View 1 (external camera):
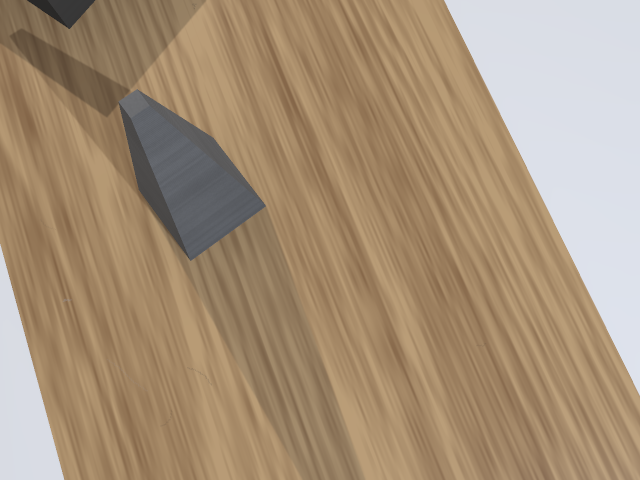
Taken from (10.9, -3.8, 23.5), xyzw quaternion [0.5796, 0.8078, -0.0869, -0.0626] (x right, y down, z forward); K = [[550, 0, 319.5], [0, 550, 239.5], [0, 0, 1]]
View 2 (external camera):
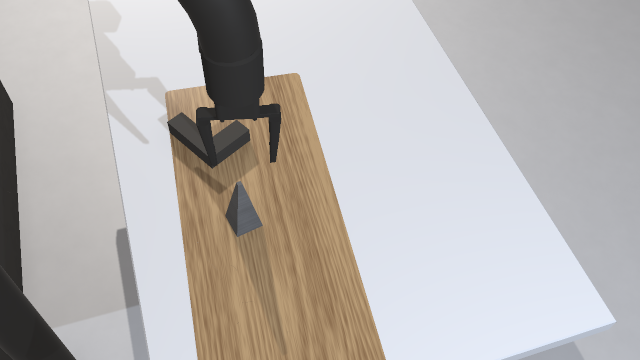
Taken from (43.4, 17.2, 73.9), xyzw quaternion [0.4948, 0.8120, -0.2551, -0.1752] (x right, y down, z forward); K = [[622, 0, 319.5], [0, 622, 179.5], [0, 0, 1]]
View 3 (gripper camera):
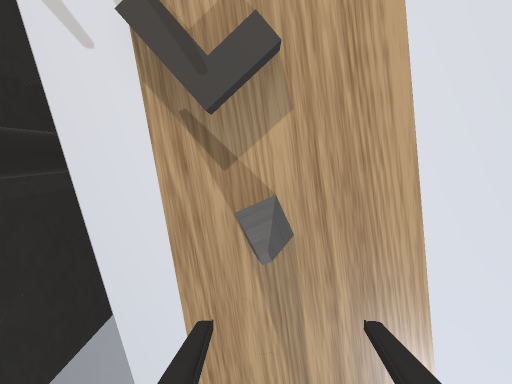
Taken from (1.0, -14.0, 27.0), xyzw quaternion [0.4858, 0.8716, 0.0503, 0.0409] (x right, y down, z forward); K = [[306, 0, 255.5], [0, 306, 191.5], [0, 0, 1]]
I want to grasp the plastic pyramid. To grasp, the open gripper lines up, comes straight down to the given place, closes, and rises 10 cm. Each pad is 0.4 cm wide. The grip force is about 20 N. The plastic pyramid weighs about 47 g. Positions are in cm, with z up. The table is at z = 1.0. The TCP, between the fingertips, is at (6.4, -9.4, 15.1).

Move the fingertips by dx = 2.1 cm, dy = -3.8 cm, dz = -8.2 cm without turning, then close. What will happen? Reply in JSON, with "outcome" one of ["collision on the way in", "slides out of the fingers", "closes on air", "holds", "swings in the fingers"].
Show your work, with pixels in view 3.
Open fingertips: (169, 254) and (260, 254)
Their height above the table: 5.9 cm
Way in: a finger hits the plastic pyramid at (262, 264).
Answer: {"outcome": "collision on the way in"}

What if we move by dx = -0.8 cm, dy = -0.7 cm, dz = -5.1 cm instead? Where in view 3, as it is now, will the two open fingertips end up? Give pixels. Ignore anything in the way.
(225, 257) and (333, 257)
